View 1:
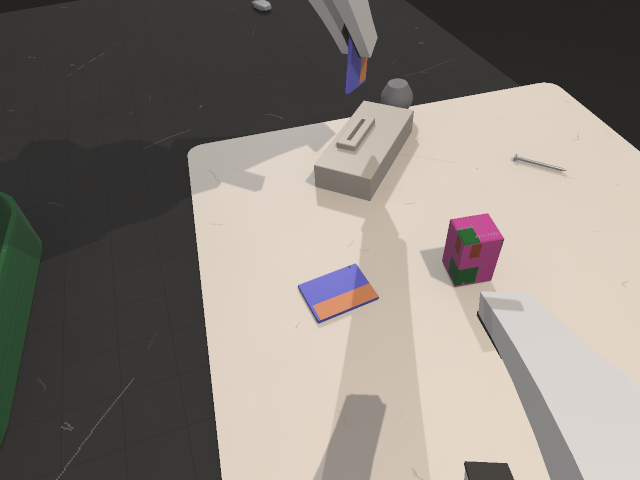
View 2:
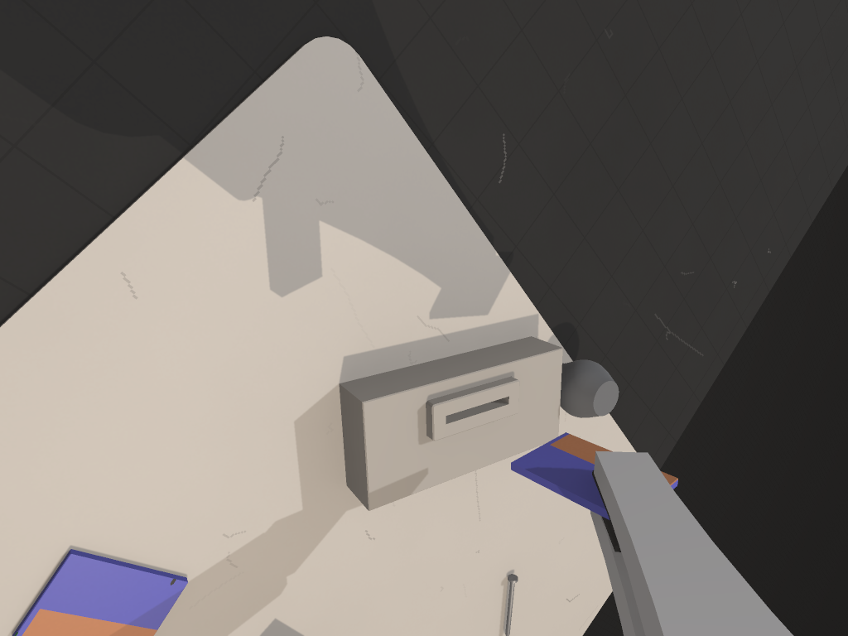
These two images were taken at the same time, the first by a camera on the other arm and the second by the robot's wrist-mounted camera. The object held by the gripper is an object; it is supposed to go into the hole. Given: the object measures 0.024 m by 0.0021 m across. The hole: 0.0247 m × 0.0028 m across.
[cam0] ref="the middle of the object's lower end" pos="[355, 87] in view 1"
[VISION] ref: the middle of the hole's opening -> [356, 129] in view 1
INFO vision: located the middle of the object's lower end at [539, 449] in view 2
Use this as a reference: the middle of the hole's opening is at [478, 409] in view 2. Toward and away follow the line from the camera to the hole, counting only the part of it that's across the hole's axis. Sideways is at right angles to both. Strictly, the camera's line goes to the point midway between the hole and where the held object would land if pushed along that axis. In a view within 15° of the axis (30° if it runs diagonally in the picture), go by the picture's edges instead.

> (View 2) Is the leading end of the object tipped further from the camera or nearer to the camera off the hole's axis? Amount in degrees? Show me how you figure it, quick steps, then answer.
If it were straight, the object would be seen about 51° from end-on
It's seen about 60° from end-on
Its back end leans 60 - 51 = 9° further from the camera, so its leading end points nearer to the camera
=> nearer, 9°
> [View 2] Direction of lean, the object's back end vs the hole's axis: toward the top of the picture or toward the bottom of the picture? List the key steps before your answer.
Leading end at [539, 449]
10 mm back along its center line: [571, 464]
If it were straight, that would be at [566, 466]
The difference has a component of 4.0 px toward the top of the picture
At about 3.94 px/mm, that's 4.0 / 3.94 = 1.0 mm
Its back end leans asin(1.0 / 10) = 6° that way, so its leading end points toward the bottom of the picture
=> up
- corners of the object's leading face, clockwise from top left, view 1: [345, 93], [362, 80], [365, 81], [348, 94]
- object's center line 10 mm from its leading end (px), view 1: [357, 69]
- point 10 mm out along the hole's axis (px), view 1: [356, 114]
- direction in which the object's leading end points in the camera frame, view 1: [-0.03, 0.79, 0.61]
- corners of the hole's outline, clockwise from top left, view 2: [445, 415], [509, 396], [508, 404], [446, 424]
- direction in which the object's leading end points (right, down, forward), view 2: [-0.67, -0.20, 0.72]
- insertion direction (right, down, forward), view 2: [-0.53, -0.22, 0.82]
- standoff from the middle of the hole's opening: 28.6 mm
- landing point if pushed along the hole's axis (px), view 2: [475, 411]
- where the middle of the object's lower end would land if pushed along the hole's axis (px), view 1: [355, 130]
